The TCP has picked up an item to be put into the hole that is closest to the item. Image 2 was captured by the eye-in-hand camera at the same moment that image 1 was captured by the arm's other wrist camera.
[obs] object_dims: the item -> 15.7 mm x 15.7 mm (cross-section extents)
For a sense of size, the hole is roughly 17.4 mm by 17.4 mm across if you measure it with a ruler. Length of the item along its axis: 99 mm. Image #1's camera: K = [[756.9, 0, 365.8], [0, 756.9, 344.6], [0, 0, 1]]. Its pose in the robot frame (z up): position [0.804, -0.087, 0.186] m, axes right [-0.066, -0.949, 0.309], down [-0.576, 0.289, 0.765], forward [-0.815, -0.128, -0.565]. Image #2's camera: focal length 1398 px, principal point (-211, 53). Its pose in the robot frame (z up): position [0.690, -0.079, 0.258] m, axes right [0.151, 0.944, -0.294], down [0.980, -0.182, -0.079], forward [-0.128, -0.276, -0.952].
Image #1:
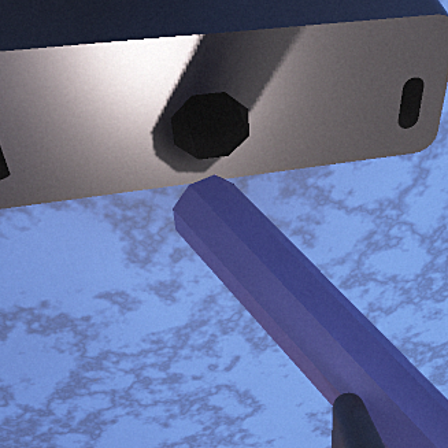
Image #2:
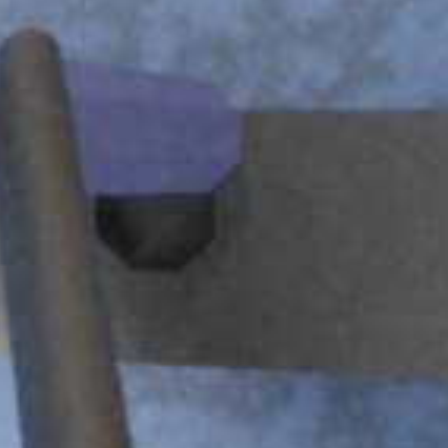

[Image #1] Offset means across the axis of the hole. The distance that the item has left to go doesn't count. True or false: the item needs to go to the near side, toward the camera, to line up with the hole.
True
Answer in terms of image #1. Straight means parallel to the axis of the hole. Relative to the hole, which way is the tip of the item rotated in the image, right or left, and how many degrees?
Left, 21 degrees
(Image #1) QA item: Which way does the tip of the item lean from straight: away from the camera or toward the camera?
The tip leans 4° toward the camera.
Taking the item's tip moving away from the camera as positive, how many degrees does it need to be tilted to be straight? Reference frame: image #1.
4°
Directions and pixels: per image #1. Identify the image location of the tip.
(203, 205)
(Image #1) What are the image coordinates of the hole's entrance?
(211, 126)
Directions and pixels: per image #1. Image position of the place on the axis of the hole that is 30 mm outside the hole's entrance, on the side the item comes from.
(239, 214)
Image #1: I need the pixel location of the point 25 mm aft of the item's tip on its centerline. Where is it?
(266, 271)
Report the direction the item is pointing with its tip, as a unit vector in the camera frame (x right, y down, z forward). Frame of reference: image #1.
[-0.63, -0.65, 0.43]
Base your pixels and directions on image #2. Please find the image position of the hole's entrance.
(154, 212)
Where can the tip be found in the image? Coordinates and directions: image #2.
(185, 135)
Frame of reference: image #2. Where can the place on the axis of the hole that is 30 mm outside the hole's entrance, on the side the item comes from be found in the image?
(143, 219)
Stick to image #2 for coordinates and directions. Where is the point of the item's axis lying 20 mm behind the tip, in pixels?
(125, 132)
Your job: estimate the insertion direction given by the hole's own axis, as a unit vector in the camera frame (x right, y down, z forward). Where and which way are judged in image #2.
[0.29, 0.08, 0.95]
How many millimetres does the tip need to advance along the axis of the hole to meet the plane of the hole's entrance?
13.1 mm
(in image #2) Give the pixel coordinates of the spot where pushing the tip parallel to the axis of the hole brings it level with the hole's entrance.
(187, 137)
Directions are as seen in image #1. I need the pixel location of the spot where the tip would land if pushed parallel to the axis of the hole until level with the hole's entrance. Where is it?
(193, 169)
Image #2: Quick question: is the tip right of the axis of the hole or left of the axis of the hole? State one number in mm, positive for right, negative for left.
5.1
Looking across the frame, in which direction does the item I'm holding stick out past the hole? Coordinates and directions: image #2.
To the right.
